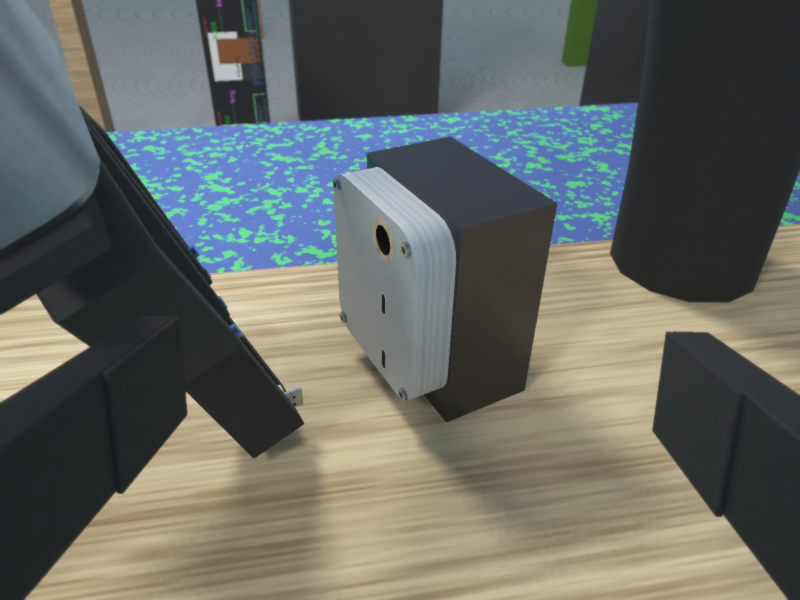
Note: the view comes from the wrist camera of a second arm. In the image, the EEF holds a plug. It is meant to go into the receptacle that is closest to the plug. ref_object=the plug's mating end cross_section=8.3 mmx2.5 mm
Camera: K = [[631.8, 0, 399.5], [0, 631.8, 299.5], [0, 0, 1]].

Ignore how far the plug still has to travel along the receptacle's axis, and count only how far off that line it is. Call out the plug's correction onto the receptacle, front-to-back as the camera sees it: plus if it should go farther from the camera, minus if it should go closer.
-2.6 mm
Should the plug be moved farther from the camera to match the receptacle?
No
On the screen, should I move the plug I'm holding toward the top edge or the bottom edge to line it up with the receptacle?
top
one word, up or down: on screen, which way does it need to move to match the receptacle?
up
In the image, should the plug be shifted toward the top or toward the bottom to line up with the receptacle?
Toward the top
